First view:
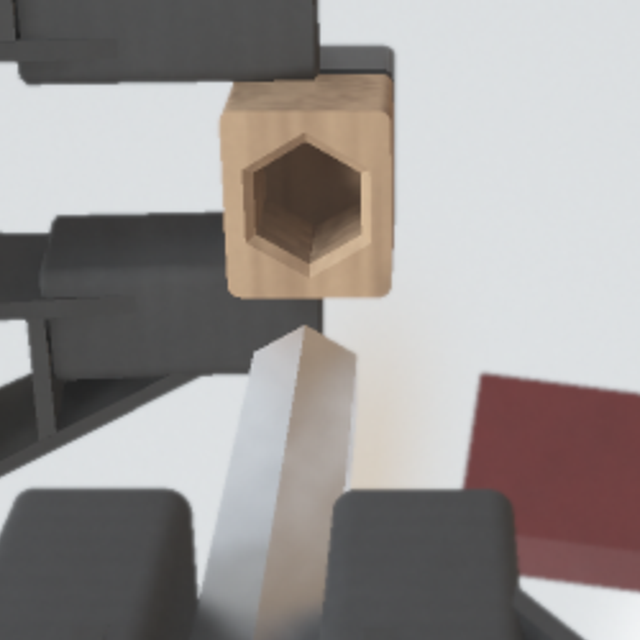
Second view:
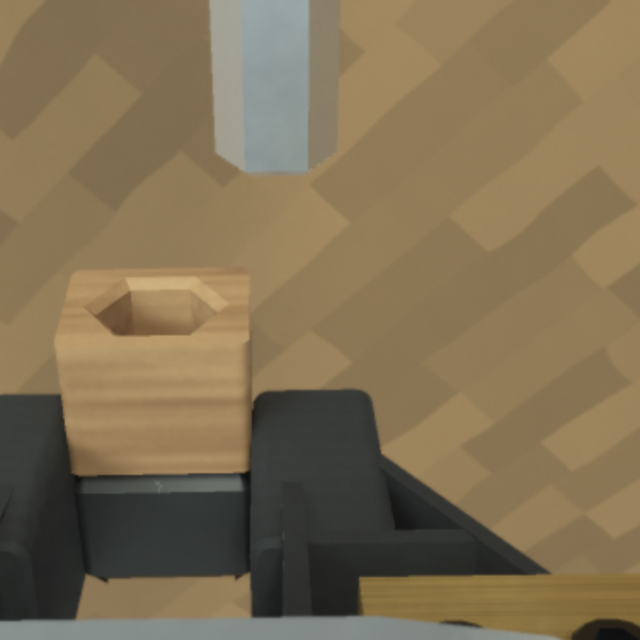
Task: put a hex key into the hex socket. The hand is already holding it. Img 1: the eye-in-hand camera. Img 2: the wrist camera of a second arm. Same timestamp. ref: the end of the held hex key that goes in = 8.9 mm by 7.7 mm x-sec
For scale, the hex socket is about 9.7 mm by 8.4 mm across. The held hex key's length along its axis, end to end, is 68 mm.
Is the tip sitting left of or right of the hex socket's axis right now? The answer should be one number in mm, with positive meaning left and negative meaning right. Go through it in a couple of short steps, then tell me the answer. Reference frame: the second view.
Tip at (276, 158), hex socket at (156, 305)
Gap along the axis ≈ 11.6 mm
Pushed straight in, it lands at (277, 300)
Its miss has a component of 121.5 px right
Scale that way ≈ 12.7 px/mm
Offset = 121.5 / 12.7 = 9.6 mm
=> -9.6
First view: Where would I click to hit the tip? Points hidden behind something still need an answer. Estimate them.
(306, 378)
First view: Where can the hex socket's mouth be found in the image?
(307, 206)
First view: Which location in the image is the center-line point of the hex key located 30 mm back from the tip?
(278, 564)
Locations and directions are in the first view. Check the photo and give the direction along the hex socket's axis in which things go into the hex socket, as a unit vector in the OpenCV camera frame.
[0.02, -0.54, 0.84]
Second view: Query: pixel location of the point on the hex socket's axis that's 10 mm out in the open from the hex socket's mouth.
(147, 183)
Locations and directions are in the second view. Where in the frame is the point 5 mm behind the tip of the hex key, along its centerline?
(275, 89)
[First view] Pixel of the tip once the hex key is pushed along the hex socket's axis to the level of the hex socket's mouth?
(314, 324)
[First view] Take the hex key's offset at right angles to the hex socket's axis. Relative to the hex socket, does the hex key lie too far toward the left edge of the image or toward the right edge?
It lies too far toward the right edge.
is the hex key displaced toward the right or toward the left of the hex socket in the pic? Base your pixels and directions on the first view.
toward the right
